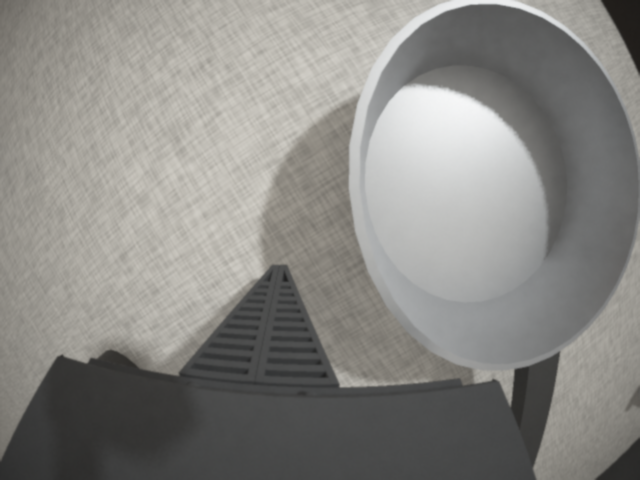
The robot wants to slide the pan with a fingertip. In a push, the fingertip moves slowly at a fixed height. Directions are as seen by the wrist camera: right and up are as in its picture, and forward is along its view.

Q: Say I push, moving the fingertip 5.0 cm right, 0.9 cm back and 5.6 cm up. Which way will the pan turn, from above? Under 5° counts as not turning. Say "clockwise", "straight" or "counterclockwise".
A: clockwise
